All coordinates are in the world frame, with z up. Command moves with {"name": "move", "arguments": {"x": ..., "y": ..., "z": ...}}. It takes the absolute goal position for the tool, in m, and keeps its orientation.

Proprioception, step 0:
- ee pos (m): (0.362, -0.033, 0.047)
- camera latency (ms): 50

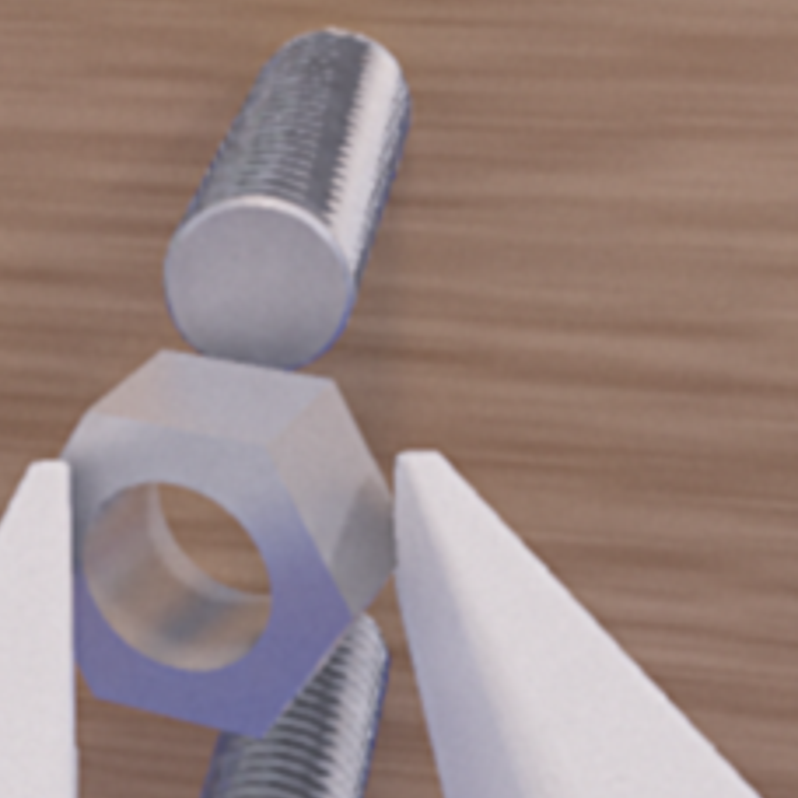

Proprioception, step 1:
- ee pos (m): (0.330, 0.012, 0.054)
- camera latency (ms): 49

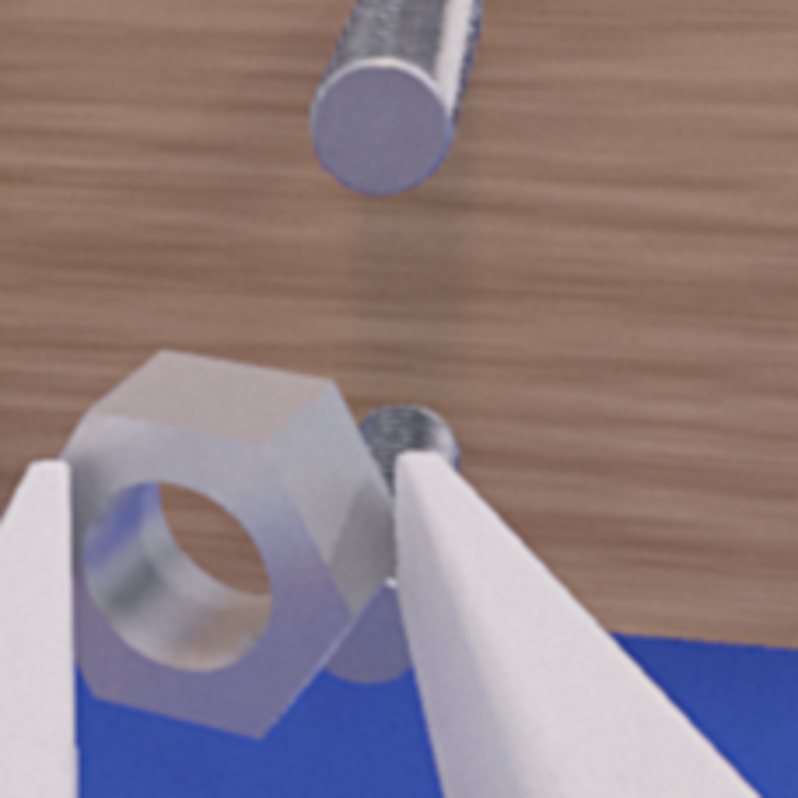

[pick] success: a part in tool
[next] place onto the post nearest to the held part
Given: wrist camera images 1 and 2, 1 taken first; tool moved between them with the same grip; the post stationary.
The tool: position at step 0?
(0.362, -0.033, 0.047)
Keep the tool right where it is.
{"name": "move", "arguments": {"x": 0.330, "y": 0.012, "z": 0.054}}
